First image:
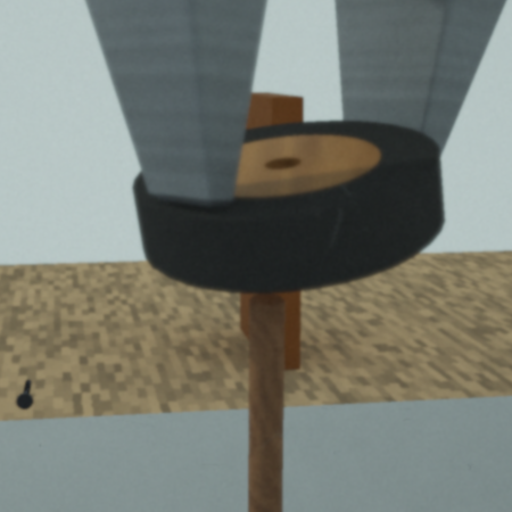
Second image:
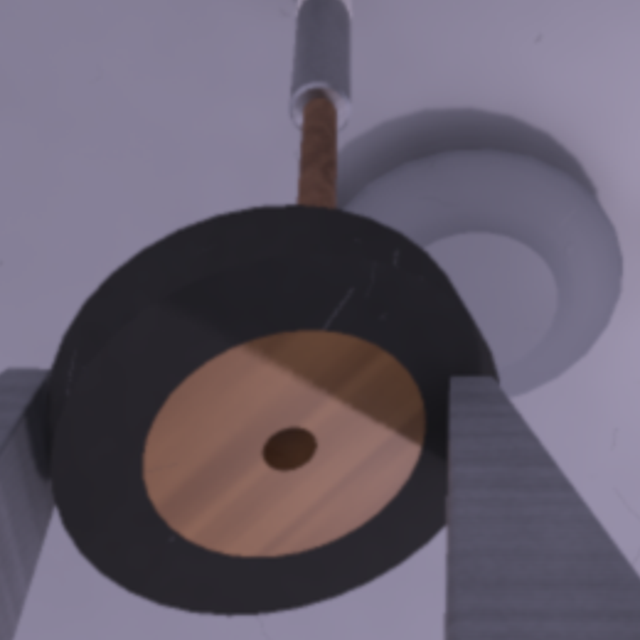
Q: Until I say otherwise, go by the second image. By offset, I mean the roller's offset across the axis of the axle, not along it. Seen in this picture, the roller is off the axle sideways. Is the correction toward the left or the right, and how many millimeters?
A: Toward the right, 4.4 mm
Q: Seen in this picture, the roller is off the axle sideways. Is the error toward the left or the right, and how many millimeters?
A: Toward the left, 4.4 mm
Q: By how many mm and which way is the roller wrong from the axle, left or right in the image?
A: 4.4 mm left
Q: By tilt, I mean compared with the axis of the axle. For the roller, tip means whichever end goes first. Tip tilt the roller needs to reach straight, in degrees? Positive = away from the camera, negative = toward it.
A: -4°
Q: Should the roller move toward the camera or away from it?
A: away
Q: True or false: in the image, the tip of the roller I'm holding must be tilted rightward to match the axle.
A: True
